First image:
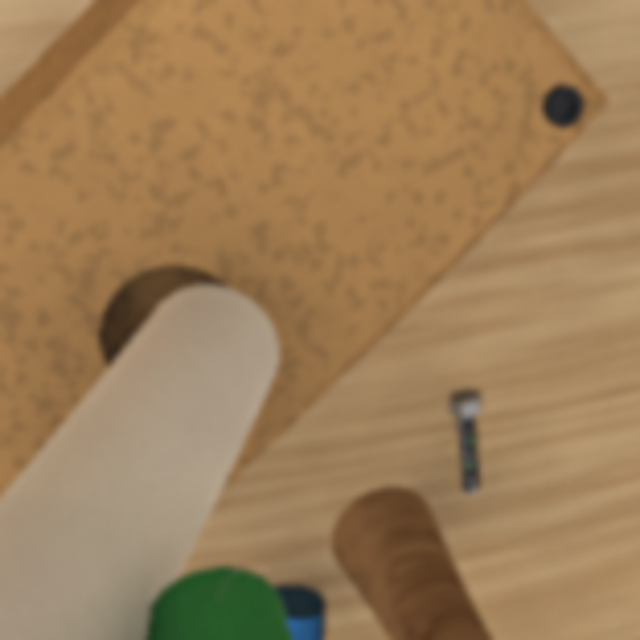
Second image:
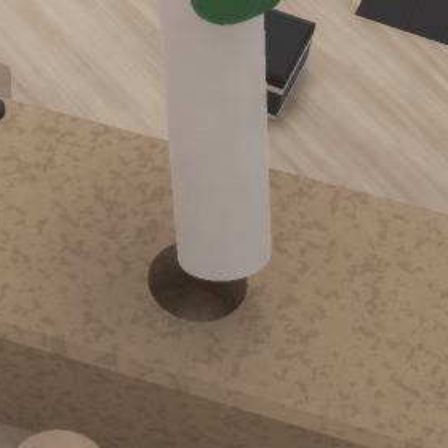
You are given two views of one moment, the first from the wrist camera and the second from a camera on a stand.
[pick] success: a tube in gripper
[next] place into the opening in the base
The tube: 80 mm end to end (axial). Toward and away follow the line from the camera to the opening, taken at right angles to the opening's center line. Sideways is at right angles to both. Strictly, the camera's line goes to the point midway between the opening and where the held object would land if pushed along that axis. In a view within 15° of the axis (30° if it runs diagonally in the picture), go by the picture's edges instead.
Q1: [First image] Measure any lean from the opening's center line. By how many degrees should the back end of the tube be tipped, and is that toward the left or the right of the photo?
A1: 20°, toward the right.

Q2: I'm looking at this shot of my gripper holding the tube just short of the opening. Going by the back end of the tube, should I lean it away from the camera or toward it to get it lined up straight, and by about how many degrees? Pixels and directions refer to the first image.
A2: Away from the camera, 10°

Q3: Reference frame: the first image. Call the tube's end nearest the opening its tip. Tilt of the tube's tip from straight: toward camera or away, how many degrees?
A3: Away, 10°

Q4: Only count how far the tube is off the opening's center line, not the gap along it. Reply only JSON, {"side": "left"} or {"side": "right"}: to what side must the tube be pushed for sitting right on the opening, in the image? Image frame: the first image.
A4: {"side": "left"}

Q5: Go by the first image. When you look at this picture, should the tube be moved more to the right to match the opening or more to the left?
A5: left

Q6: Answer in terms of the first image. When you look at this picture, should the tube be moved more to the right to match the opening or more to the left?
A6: left
